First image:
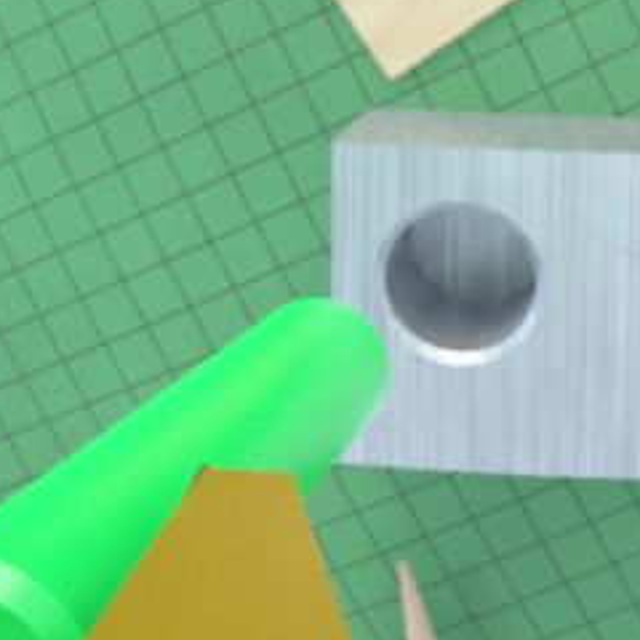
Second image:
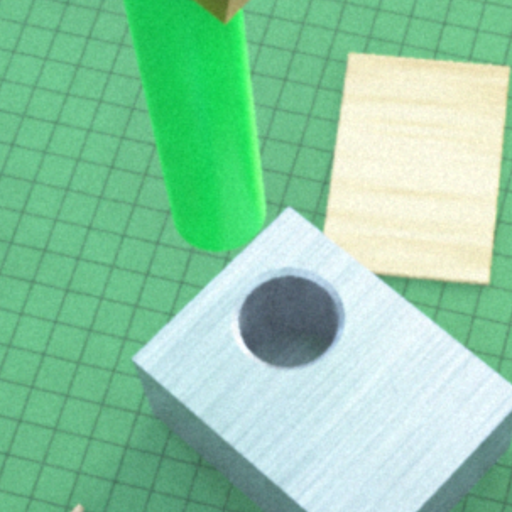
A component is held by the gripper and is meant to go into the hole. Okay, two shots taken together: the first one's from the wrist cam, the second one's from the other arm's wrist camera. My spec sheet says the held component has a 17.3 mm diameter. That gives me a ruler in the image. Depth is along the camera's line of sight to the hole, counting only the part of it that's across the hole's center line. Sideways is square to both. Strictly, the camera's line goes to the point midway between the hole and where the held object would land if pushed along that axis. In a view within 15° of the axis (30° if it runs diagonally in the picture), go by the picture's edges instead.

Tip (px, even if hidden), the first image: (325, 363)
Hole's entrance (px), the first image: (458, 284)
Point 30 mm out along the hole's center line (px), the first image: (428, 351)
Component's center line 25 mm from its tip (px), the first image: (262, 421)
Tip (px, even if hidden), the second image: (220, 218)
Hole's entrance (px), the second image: (288, 318)
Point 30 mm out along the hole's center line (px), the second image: (280, 244)
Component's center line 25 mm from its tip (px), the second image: (204, 129)
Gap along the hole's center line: 28 mm
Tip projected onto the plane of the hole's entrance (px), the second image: (233, 290)
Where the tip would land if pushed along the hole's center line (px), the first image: (367, 299)
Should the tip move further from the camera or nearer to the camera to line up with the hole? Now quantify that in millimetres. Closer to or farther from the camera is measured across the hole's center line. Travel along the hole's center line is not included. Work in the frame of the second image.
8 mm nearer
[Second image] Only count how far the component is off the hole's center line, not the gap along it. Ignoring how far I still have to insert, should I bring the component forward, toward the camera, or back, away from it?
I should bring it forward.
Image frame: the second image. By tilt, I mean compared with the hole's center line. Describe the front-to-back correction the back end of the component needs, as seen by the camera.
Leaning toward the camera
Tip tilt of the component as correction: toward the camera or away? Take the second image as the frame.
As correction, the tip should be tilted 5° away from the camera.
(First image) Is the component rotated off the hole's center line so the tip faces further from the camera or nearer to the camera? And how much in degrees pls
1° further
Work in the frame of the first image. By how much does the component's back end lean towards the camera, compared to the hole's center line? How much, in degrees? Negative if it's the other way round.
+1
